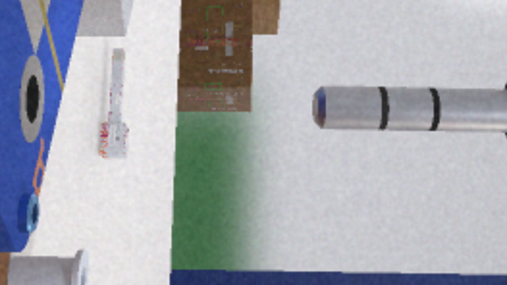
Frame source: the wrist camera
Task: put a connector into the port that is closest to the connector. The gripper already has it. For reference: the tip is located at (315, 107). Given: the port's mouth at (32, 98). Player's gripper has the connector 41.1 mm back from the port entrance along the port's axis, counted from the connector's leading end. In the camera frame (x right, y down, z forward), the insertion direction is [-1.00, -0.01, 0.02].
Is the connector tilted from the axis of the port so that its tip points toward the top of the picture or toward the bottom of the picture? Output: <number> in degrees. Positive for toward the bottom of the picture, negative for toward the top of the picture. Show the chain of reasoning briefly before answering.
Tip at (315, 107)
20 mm back along its center line: (449, 109)
If it were straight, that would be at (454, 108)
The difference has a component of 1.1 px toward the bottom of the picture
At about 6.9 px/mm, that's 1.1 / 6.9 = 0.2 mm
Its tail end leans asin(0.2 / 20) = 1° that way, so its tip points toward the top of the picture
Final answer: -1

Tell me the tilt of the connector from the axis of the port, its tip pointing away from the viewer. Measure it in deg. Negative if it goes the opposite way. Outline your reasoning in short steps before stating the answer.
Tip at (315, 107)
20 mm back along its center line: (449, 109)
If it were straight, that would be at (454, 108)
The difference has a component of 3.6 px away from the viewer
At about 1.71 px/mm, that's 3.6 / 1.71 = 2.1 mm
Its tail end leans asin(2.1 / 20) = 6° that way, so its tip points toward the viewer
Final answer: -6

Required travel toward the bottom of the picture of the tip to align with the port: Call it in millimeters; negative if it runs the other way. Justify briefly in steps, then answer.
Tip at (315, 107), port at (32, 98)
Gap along the axis ≈ 41.1 mm
Pushed straight in, it lands at (32, 103)
Its miss has a component of 5.0 px toward the bottom of the picture
Scale that way ≈ 6.89 px/mm
Offset = 5.0 / 6.89 = 0.7 mm
Final answer: -0.7

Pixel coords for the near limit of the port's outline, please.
(25, 98)

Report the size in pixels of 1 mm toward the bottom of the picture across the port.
6.9
